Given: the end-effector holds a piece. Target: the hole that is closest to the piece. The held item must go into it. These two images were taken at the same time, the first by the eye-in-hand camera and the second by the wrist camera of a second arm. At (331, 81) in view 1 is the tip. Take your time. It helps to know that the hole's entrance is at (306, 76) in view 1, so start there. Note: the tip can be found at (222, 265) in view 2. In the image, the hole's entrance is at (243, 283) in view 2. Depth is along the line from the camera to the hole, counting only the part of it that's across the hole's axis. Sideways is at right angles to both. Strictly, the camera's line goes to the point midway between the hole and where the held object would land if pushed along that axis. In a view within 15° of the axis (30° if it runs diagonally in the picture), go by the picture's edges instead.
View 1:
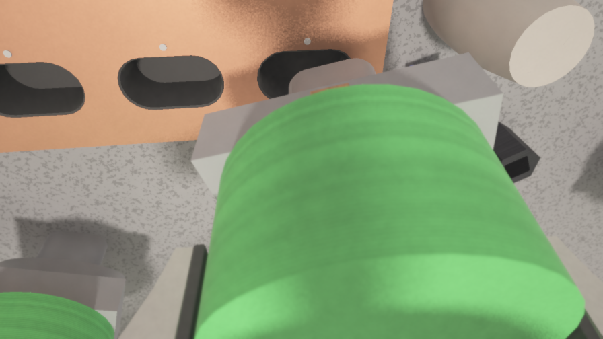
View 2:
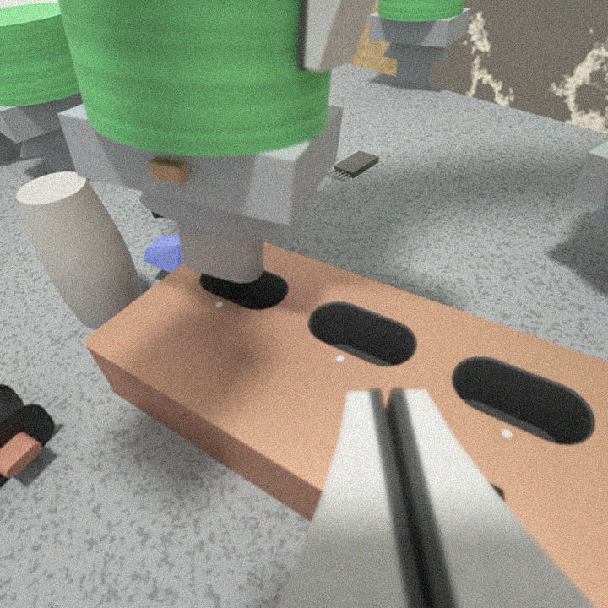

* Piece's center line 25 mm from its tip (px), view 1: (340, 131)
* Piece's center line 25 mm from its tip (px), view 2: (218, 194)
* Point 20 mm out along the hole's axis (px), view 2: (232, 231)
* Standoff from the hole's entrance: 5 mm
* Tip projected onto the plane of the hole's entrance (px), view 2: (225, 277)
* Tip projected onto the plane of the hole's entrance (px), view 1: (328, 74)
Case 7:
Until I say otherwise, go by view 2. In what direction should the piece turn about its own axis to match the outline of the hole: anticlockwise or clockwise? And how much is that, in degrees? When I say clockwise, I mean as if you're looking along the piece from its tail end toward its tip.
14° clockwise
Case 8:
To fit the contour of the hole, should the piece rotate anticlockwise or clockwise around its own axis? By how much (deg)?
14° clockwise
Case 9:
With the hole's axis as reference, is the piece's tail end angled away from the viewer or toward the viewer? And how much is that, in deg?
1° away
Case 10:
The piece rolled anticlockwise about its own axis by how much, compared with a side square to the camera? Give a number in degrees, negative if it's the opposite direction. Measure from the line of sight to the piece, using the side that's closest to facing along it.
-29
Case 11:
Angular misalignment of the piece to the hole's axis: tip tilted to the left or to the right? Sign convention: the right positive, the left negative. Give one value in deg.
-8
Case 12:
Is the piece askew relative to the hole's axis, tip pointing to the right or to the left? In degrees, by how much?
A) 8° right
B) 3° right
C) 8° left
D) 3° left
C
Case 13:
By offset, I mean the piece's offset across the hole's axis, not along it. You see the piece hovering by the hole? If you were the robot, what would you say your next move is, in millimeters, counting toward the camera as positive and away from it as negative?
+5 mm
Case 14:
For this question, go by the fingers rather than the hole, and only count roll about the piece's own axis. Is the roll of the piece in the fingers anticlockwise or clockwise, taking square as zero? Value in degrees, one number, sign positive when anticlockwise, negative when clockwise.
14
